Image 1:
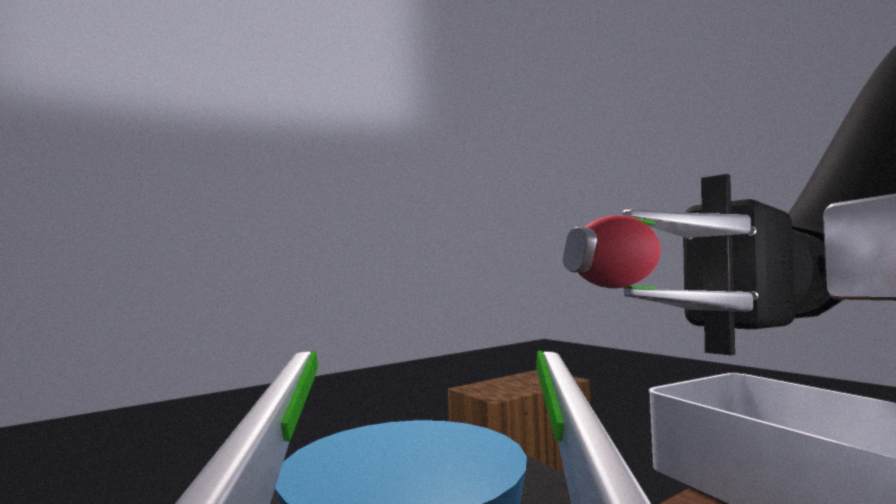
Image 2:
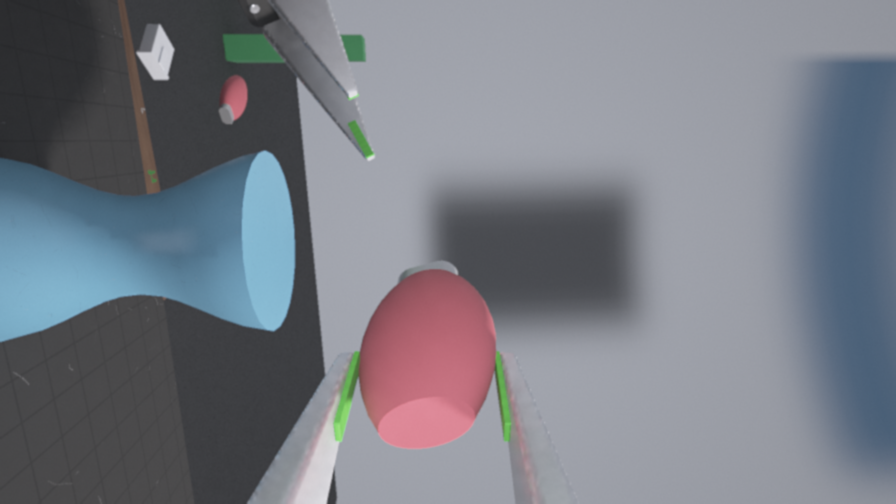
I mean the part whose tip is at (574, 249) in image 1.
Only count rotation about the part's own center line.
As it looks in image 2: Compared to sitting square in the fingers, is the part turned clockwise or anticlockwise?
anticlockwise
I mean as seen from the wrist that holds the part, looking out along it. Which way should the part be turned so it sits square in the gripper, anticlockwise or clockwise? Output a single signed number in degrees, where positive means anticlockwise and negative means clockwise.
-15
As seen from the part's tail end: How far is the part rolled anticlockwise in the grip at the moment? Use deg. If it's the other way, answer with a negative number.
15
